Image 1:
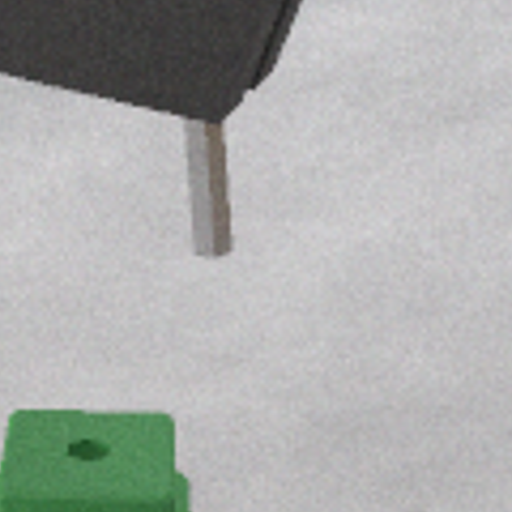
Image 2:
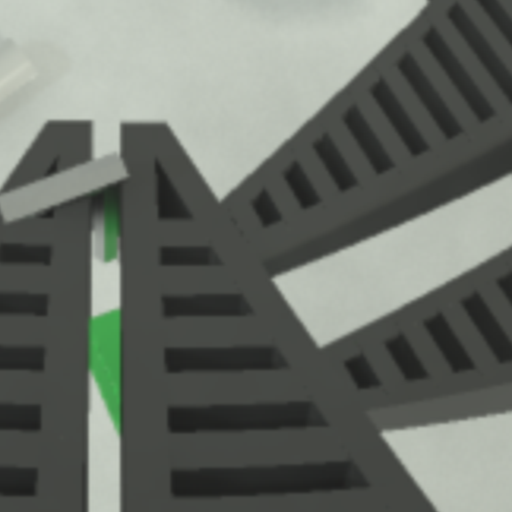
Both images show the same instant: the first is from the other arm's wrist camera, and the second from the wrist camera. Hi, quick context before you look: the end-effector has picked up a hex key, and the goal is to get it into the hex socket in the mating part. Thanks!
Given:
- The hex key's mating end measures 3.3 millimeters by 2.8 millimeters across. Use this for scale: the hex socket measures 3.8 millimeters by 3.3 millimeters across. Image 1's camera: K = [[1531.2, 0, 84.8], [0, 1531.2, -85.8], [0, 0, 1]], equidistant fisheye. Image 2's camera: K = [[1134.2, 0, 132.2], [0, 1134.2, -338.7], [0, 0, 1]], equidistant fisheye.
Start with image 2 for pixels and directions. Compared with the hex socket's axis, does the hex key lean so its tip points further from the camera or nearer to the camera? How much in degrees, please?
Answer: further, 5°

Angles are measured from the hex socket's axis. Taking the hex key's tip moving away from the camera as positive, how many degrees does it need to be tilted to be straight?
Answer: -5°

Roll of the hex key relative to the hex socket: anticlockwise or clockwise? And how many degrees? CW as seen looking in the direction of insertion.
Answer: Unclear from this view: somewhere between 15° clockwise and 14° anticlockwise. I'd look again from closer, or from another side.

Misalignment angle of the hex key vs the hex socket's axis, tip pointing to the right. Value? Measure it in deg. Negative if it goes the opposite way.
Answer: -3

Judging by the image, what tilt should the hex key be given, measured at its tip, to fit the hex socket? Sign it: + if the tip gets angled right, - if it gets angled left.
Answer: 3°

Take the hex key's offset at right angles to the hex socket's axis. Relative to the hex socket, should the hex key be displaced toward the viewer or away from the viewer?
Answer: Toward the viewer

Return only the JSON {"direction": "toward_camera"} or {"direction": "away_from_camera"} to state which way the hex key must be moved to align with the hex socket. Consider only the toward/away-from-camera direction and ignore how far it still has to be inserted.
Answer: {"direction": "toward_camera"}

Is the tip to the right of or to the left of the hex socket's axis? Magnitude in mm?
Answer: left, 4 mm

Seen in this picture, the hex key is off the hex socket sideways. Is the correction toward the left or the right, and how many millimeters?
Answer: Toward the right, 4 mm

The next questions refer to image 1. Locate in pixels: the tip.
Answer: [213, 251]

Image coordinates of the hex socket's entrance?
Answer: [88, 449]

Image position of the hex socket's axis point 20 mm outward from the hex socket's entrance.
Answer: [90, 212]

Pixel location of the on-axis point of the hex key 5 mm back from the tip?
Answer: [208, 189]

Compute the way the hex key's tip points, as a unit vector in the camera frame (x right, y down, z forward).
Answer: [0.09, 0.98, 0.19]

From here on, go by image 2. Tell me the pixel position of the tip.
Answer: [105, 251]

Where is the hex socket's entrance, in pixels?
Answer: [153, 344]

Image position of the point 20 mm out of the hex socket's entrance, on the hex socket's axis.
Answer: [149, 301]

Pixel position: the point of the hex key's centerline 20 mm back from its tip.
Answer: [106, 204]

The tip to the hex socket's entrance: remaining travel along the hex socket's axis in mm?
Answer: 16 mm

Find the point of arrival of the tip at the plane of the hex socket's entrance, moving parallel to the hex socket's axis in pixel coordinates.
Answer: [112, 290]

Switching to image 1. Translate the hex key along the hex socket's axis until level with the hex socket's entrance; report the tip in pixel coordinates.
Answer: [205, 439]

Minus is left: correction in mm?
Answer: -9 mm

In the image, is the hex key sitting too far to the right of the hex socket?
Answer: Yes
